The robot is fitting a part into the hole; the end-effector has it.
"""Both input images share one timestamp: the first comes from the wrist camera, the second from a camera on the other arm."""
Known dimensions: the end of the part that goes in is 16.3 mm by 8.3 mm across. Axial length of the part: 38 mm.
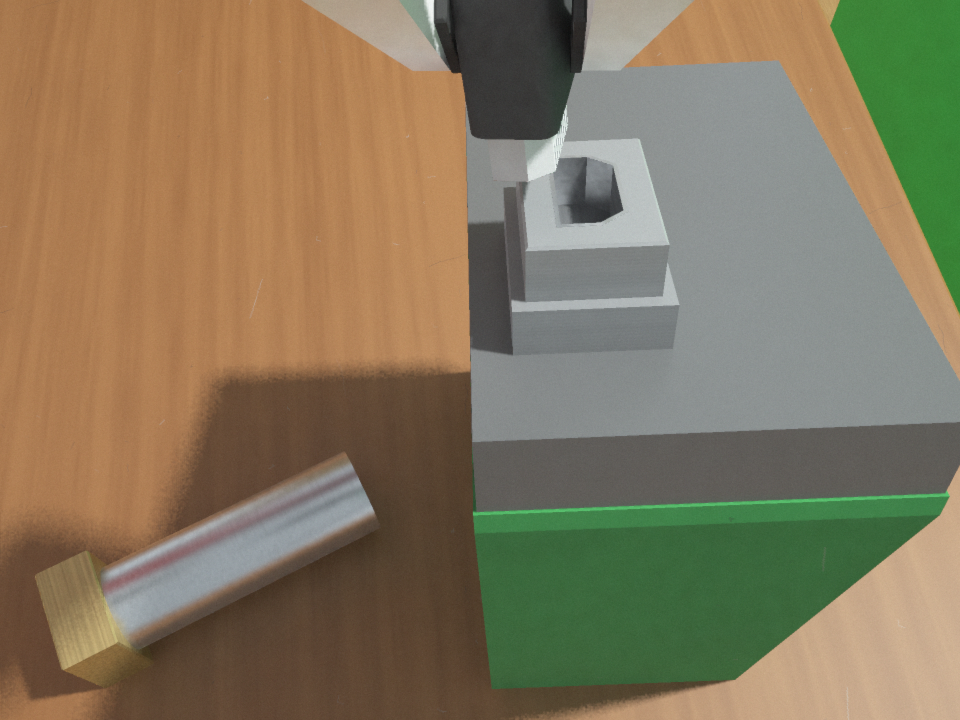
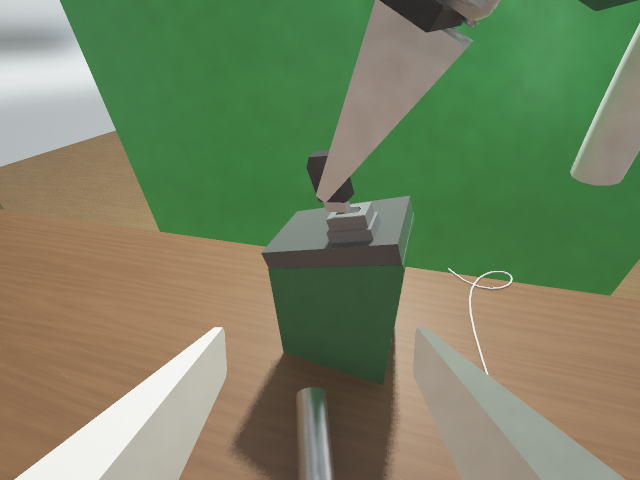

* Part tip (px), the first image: (533, 148)
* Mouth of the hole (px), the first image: (586, 188)
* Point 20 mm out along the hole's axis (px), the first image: (593, 58)
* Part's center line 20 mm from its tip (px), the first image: (519, 15)
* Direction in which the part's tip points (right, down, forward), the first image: [0.13, 0.68, 0.72]
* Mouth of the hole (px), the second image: (348, 210)
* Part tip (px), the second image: (339, 208)
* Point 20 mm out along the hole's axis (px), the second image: (340, 183)
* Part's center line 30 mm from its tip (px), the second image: (326, 166)
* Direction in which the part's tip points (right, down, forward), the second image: [0.31, 0.78, 0.55]
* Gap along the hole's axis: 5.6 mm
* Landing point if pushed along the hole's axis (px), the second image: (342, 216)
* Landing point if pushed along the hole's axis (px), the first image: (533, 181)

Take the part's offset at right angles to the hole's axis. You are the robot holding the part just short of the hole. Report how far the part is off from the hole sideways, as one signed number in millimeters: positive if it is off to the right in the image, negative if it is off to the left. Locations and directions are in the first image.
-7.9 mm

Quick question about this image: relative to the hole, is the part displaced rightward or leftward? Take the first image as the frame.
It's displaced leftward.

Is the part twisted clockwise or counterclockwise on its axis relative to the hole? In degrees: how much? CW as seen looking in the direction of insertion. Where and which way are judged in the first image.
Clockwise, 14°

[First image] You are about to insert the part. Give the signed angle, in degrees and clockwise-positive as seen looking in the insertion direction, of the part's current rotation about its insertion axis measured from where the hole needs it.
+14°

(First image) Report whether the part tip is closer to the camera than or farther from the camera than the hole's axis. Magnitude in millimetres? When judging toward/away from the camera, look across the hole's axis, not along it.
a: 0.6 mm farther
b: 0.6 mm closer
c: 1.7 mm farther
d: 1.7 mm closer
c

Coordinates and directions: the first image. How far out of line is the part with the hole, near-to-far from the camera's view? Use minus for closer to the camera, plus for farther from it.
+1.7 mm

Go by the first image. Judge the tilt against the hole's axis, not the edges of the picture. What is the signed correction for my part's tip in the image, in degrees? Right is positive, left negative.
-5°

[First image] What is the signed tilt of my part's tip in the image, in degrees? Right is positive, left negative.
5°

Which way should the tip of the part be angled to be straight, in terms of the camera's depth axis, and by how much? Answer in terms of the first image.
Toward the camera, 3°

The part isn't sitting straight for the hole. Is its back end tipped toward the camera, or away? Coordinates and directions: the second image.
Toward
